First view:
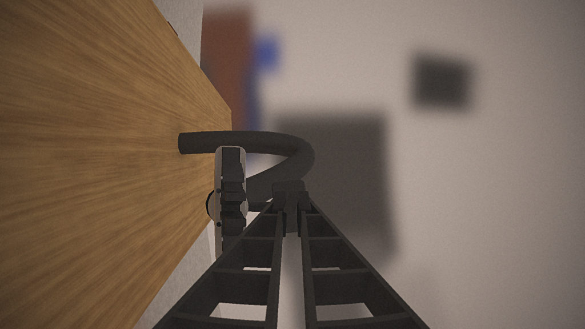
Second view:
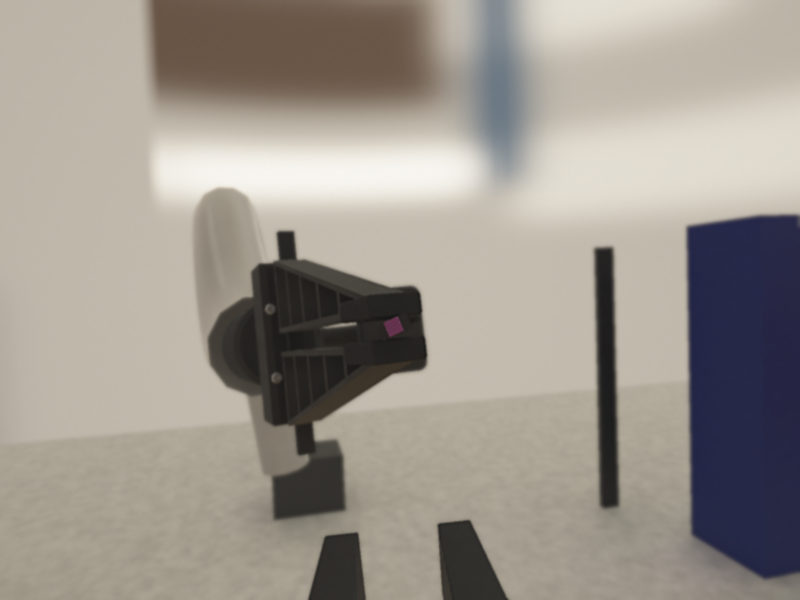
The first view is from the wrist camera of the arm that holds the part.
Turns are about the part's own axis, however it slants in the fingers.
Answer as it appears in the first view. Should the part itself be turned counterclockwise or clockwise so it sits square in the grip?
Counterclockwise
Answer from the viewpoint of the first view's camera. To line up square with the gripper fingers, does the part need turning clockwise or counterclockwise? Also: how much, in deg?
Counterclockwise, 18°
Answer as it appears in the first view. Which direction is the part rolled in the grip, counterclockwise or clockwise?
Clockwise
